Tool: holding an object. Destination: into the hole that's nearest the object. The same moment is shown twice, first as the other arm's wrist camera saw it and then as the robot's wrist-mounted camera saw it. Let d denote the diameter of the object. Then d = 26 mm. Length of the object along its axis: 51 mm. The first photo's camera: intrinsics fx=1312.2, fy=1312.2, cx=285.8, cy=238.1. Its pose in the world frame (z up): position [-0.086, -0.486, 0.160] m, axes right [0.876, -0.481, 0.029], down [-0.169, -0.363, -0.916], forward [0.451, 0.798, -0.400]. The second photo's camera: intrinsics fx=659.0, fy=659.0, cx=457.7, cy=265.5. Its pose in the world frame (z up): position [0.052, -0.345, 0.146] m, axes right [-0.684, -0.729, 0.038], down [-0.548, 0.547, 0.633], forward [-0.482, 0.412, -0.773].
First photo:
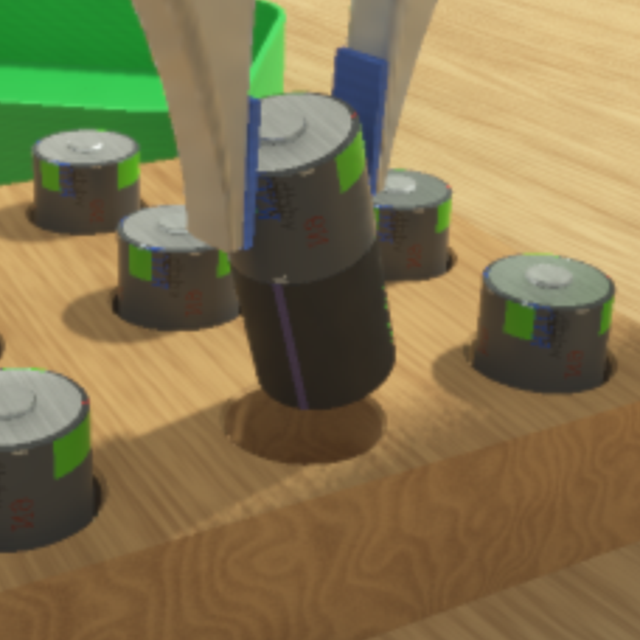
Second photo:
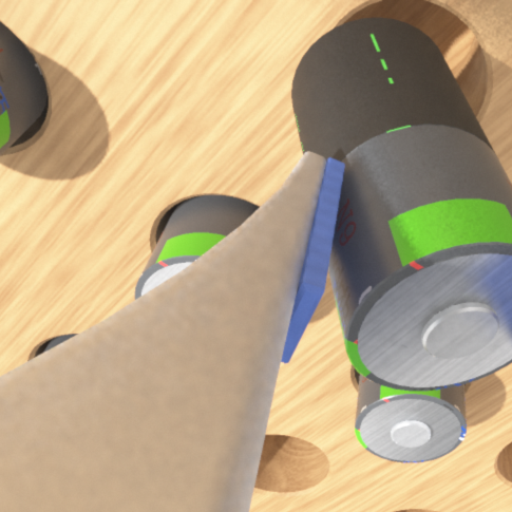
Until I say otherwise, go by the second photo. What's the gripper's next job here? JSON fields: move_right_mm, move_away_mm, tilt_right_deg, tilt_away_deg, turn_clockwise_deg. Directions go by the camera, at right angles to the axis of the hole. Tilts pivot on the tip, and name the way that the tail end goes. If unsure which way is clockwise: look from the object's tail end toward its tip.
{"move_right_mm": 5.6, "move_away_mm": 1.8, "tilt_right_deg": -15, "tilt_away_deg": -6, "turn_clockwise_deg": 0}

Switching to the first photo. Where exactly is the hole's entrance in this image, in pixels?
(303, 418)

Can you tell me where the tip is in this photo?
(325, 362)

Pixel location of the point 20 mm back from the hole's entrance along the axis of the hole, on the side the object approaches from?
(307, 320)

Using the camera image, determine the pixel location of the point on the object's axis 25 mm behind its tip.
(304, 254)

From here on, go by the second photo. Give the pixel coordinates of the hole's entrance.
(406, 83)

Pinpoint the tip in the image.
(372, 92)

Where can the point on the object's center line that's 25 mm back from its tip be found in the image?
(407, 189)

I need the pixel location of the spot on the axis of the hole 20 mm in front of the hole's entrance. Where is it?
(403, 138)

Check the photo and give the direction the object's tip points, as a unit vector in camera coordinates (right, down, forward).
[-0.28, -0.71, 0.65]

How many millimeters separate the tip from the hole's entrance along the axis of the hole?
9.3 mm

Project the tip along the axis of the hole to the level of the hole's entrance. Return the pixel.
(375, 69)

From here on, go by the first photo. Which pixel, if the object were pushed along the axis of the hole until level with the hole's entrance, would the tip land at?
(323, 406)

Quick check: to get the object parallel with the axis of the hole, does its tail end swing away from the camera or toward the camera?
away

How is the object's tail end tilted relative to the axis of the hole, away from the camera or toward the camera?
toward

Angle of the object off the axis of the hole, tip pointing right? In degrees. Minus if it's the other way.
10.7

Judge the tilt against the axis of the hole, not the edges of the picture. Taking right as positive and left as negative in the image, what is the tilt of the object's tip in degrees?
10.7°
